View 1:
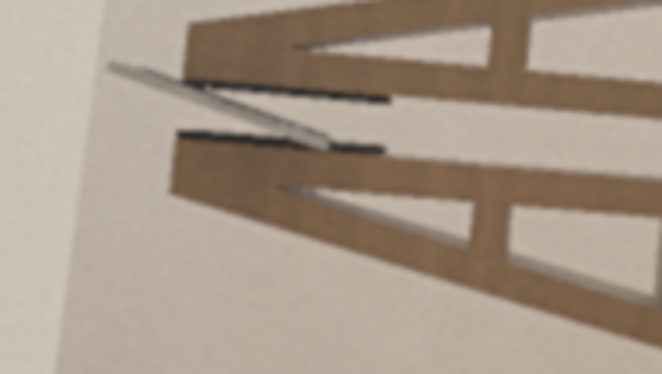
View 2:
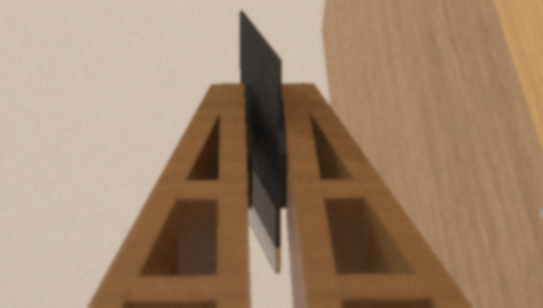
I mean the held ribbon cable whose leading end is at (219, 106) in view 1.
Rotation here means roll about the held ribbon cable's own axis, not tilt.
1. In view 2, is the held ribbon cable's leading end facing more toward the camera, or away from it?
Away

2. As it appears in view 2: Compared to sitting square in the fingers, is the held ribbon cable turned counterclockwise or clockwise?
Counterclockwise

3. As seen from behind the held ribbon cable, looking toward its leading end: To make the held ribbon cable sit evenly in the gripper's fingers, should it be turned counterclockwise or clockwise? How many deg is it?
Clockwise, 16°

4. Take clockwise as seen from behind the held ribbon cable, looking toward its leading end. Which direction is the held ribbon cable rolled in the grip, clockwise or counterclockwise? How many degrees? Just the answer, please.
Counterclockwise, 16°

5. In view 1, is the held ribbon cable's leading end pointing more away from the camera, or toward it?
Toward

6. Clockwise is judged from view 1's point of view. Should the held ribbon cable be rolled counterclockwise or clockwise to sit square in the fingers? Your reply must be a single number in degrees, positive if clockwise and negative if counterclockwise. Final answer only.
-16
